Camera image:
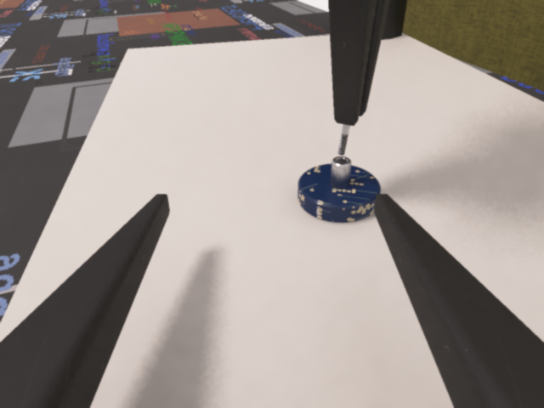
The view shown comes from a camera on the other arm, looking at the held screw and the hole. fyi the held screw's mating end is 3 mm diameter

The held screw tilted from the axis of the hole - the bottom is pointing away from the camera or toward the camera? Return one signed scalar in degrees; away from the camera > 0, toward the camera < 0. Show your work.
Bottom at [340, 154]
10 mm back along its center line: [345, 130]
If it were straight, that would be at [342, 131]
The difference has a component of 0.9 px away from the camera
At about 1.11 px/mm, that's 0.9 / 1.11 = 0.8 mm
Its upper end leans asin(0.8 / 10) = 5° that way, so its bottom points toward the camera
So: -5
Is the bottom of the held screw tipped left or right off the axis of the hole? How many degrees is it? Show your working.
Bottom at [340, 154]
10 mm back along its center line: [345, 130]
If it were straight, that would be at [342, 131]
The difference has a component of 2.4 px right
At about 2.64 px/mm, that's 2.4 / 2.64 = 0.9 mm
Its upper end leans asin(0.9 / 10) = 5° that way, so its bottom points left
So: Left, 5°
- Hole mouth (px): [341, 160]
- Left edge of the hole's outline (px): [336, 160]
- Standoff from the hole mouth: 2.7 mm
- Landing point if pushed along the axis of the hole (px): [340, 160]
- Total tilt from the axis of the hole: 7°
